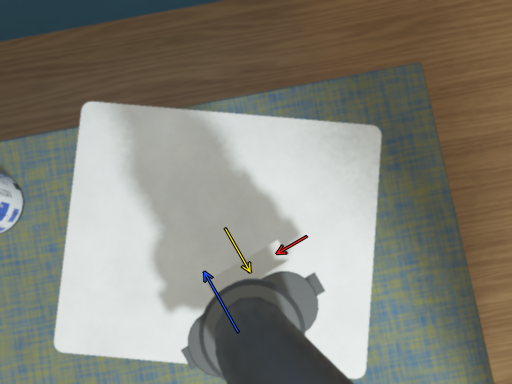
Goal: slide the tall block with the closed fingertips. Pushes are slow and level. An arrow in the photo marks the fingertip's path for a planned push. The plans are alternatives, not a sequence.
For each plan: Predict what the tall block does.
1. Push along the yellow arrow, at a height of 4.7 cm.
It starts to tip over.
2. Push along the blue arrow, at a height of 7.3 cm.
It starts to tip over.
